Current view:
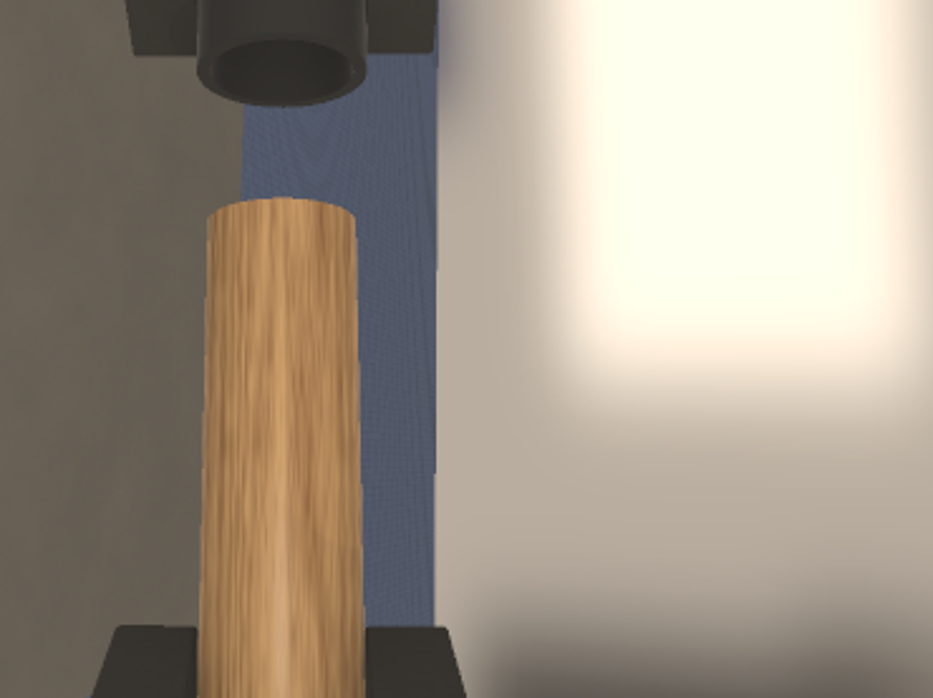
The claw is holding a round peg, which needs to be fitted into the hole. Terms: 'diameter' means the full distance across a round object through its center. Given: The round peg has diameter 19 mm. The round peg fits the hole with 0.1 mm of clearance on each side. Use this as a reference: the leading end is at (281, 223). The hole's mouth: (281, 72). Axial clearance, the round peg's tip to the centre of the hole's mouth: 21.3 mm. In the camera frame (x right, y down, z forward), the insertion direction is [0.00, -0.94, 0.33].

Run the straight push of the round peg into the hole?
Yes. It's lined up and straight, so push it straight in.
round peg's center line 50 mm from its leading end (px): (281, 636)
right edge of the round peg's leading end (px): (355, 223)
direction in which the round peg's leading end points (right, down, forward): [0.00, -0.94, 0.33]
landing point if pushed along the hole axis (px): (281, 72)
